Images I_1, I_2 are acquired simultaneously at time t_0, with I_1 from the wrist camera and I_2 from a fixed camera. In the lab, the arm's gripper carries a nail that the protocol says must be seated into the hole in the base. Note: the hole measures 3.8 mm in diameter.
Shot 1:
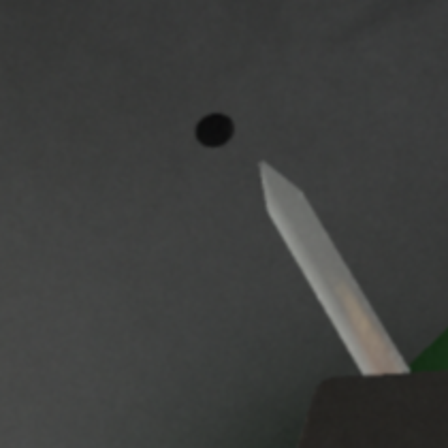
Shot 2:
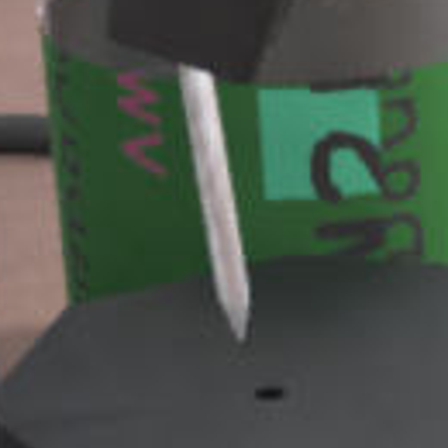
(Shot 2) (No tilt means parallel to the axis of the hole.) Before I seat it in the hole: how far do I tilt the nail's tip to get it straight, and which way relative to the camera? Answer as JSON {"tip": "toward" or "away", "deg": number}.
{"tip": "away", "deg": 11.7}
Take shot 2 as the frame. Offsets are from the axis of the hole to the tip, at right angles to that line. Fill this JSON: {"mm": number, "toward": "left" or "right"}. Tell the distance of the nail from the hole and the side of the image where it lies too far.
{"mm": 3, "toward": "left"}
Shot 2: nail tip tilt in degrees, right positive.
5.4
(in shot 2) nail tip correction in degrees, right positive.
-5.4
